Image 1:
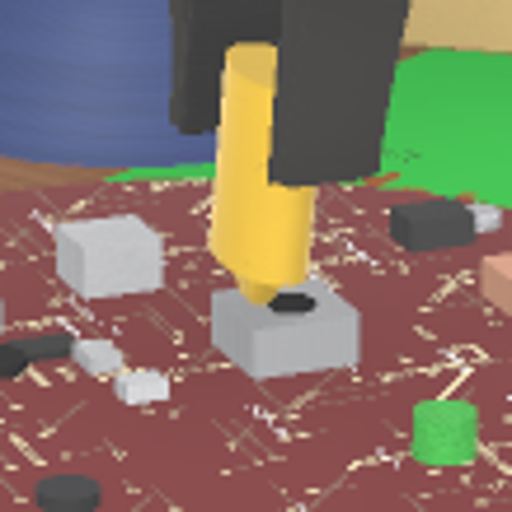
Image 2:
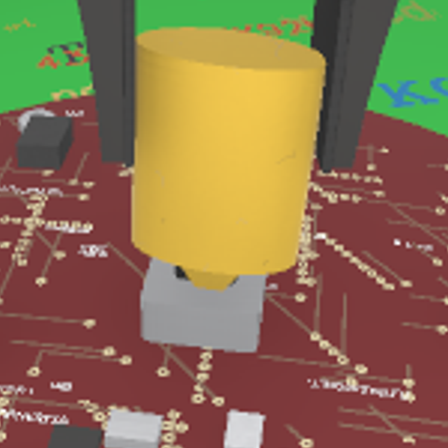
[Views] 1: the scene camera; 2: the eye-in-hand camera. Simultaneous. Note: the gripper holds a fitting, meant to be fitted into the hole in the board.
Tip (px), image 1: (254, 299)
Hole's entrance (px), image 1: (285, 303)
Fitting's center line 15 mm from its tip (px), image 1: (265, 179)
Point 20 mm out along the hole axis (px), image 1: (285, 143)
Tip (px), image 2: (210, 283)
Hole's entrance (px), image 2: (207, 269)
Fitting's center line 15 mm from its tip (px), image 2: (220, 168)
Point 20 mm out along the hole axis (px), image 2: (212, 123)
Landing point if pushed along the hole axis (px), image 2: (209, 293)
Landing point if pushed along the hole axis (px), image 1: (254, 310)
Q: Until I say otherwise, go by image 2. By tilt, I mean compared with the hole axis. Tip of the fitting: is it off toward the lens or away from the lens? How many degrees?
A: Toward the lens, 4°
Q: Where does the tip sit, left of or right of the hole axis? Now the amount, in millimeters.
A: 0 mm
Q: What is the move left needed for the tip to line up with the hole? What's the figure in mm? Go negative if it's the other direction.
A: 0
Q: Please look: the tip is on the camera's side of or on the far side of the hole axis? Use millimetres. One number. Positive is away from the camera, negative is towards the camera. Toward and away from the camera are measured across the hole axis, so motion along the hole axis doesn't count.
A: -4
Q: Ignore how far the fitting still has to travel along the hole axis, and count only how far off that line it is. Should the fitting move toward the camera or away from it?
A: away
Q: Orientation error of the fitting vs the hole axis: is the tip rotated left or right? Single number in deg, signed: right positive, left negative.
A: -2
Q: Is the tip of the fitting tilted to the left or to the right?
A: The tip is tilted to the left.
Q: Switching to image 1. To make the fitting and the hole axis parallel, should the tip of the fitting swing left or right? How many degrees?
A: 5 deg right
